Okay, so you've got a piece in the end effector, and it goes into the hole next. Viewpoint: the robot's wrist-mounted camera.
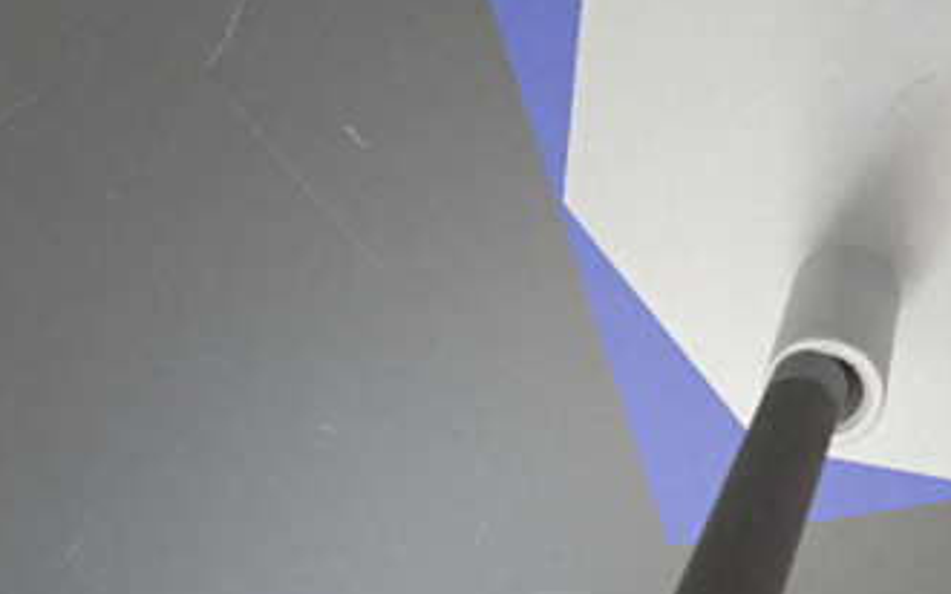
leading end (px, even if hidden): (809, 382)
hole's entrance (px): (823, 393)
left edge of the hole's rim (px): (784, 384)
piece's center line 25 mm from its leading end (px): (777, 467)
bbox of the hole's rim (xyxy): [784, 357, 863, 429]
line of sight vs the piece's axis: 21°
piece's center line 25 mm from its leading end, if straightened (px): (783, 490)
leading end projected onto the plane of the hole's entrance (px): (817, 350)
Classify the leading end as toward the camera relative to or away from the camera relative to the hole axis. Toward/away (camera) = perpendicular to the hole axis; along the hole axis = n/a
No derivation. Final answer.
toward
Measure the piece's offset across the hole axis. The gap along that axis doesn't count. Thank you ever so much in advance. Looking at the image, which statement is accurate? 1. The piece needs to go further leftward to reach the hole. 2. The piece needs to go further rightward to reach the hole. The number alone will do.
2
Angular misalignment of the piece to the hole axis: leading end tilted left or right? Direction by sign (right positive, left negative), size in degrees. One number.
2
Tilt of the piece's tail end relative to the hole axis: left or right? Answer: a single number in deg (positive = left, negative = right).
2
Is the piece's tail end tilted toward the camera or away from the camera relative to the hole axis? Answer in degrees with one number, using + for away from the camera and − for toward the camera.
-5
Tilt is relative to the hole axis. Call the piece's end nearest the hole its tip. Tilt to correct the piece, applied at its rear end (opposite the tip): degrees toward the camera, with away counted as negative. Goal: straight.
-5°
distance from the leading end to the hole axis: 5 mm
